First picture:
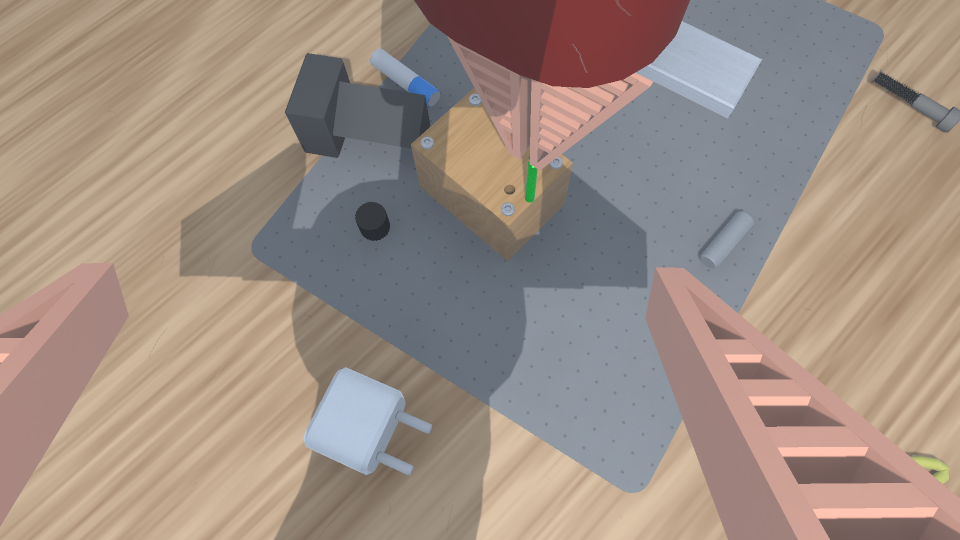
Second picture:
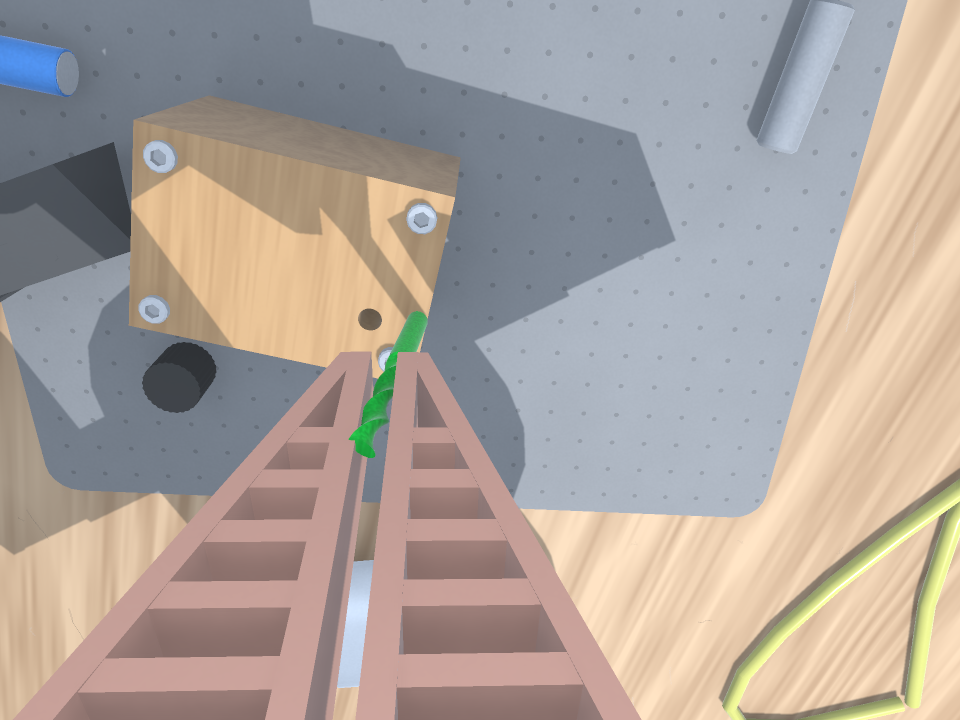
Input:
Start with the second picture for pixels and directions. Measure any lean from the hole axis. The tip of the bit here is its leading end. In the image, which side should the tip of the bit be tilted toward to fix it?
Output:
Left
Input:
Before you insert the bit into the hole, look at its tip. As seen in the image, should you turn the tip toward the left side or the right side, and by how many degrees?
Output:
The left side, 4 degrees
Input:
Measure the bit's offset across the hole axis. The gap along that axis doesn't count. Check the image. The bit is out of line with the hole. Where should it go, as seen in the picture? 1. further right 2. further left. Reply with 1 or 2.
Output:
2
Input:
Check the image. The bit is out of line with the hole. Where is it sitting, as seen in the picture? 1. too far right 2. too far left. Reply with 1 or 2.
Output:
1
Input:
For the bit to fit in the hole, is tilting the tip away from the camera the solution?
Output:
No
